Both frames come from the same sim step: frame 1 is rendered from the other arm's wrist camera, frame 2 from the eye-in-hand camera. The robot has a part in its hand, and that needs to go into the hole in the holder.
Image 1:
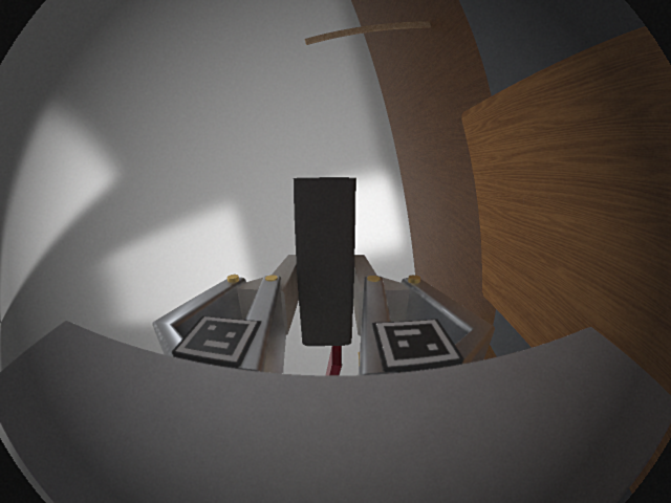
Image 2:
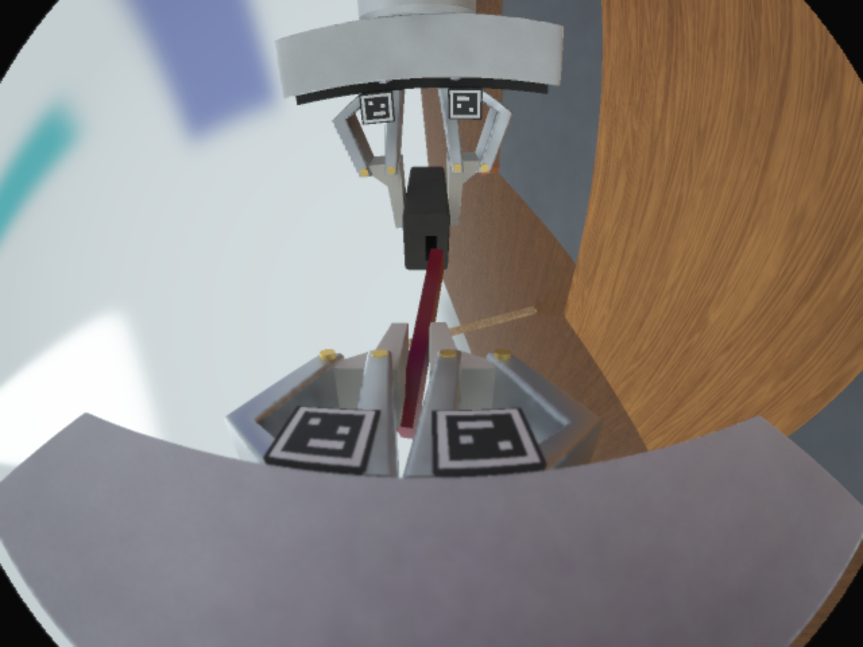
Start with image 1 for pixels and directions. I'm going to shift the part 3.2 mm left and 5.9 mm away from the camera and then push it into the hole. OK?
Not yet. Swing the part's rear end 8° right and 8° toward the camera, pivoting on its tip. Then make that move, and guide it straight in.
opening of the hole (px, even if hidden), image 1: [331, 322]
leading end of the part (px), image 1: [336, 355]
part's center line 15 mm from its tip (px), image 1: [333, 369]
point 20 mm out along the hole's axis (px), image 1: [331, 348]
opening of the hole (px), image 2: [431, 248]
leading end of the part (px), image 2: [437, 261]
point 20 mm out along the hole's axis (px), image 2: [431, 270]
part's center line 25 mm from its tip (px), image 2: [430, 300]
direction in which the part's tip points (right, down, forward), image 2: [0.14, -0.82, 0.56]
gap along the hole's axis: 20.3 mm
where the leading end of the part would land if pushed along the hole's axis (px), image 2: [436, 239]
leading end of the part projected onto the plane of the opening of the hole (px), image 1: [336, 328]
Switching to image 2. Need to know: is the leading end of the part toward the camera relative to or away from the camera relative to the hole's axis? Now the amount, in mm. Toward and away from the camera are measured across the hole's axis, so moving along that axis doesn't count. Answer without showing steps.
toward, 5.9 mm
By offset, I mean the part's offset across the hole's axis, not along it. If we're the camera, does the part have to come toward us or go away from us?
away from us
